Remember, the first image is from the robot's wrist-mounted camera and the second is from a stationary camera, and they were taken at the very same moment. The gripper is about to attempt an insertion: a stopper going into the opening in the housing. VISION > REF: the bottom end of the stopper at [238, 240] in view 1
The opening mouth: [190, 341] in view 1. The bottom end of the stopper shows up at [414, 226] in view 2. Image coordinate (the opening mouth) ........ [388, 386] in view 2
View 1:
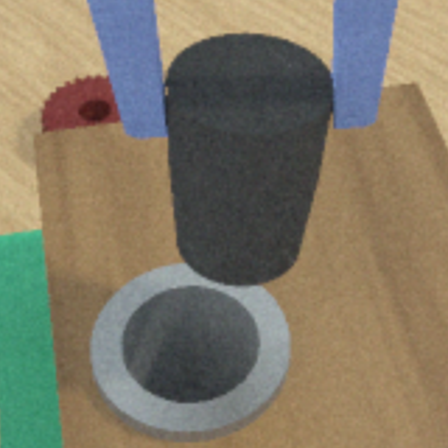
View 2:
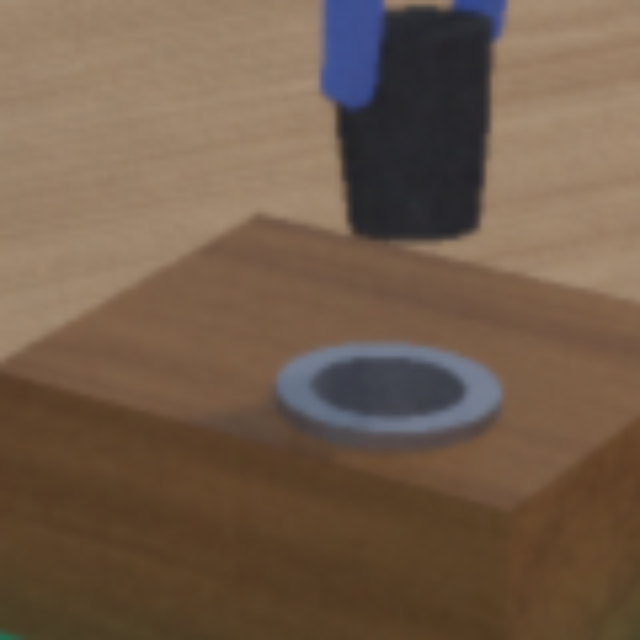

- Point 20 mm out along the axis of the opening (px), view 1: [187, 257]
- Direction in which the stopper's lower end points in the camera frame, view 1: [-0.06, 0.81, 0.58]
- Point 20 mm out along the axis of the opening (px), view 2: [393, 248]
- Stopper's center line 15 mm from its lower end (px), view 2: [412, 117]
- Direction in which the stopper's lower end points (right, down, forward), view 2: [0.07, 0.97, 0.25]
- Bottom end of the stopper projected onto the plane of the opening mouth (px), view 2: [408, 367]
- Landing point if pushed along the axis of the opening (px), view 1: [237, 328]
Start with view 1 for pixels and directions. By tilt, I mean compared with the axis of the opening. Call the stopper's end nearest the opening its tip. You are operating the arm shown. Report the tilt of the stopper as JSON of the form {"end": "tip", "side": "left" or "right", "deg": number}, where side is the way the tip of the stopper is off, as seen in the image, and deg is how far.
{"end": "tip", "side": "left", "deg": 3}
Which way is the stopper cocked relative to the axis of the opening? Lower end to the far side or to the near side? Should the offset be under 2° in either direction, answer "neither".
Near side
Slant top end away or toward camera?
toward
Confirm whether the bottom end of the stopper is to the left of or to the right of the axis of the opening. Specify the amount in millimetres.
Right, 7.1 mm
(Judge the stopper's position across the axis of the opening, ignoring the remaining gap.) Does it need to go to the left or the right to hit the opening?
left
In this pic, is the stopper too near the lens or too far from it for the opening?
Too far
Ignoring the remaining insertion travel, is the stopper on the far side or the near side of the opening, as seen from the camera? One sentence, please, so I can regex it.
It is on the far side.
